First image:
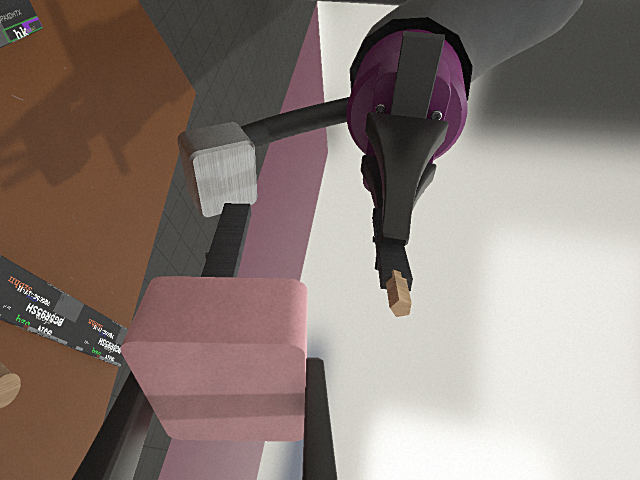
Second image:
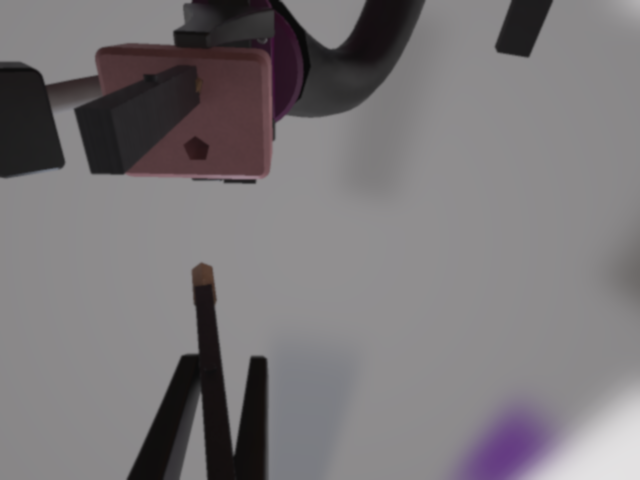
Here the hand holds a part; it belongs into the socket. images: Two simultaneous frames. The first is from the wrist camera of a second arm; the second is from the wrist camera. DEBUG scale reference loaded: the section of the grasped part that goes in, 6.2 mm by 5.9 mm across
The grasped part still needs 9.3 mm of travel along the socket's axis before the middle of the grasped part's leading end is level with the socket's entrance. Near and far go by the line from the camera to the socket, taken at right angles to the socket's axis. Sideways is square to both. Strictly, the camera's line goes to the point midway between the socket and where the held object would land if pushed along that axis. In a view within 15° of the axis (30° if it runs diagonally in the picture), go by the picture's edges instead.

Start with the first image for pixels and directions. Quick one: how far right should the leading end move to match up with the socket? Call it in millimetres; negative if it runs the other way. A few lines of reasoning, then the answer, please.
Leading end at (401, 308), socket at (271, 335)
Gap along the axis ≈ 9.3 mm
Pushed straight in, it lands at (406, 337)
Its miss has a component of 135.7 px right
Scale that way ≈ 3.9 px/mm
Offset = 135.7 / 3.9 = 34.8 mm
Answer: -34.8
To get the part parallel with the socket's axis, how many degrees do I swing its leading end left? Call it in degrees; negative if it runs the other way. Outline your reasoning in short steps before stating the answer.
Leading end at (401, 308)
30 mm back along its center line: (391, 255)
If it were straight, that would be at (387, 237)
The difference has a component of 5.1 px right
At about 2.96 px/mm, that's 5.1 / 2.96 = 1.7 mm
Its tail end leans asin(1.7 / 30) = 3° that way, so its leading end points left
Answer: -3
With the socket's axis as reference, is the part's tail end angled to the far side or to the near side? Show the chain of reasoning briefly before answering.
Leading end at (401, 308)
30 mm back along its center line: (391, 255)
If it were straight, that would be at (387, 237)
The difference has a component of 16.1 px to the far side
At about 2.18 px/mm, that's 16.1 / 2.18 = 7.4 mm
Its tail end leans asin(7.4 / 30) = 14° that way, so its leading end points to the near side
Answer: far side
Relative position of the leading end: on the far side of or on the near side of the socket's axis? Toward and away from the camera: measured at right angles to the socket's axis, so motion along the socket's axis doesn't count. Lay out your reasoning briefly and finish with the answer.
The first image: leading end at (401, 308), socket at (271, 335)
The second image: leading end at (202, 270), socket at (196, 149)
Let g be the gap along the axis, d the offset away from the first image's camera, and s the offset to the right in the first image
s ≈ 34.8 mm
In the first image it looks 10.3 mm out along the axis: 0.83 g - 0.55 d + 0.12 s = 10.3
In the second image it looks 21.4 mm across the axis (right is positive): 0.83 d + 0.55 s = 21.4
Solving: g = 9.2 mm, d = 2.7 mm
Answer: far side
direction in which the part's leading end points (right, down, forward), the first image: [-0.07, 0.45, -0.89]
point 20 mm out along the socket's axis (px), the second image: (178, 174)
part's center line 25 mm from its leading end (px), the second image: (208, 329)
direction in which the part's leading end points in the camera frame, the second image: [-0.30, -0.55, 0.78]
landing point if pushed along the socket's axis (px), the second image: (208, 253)
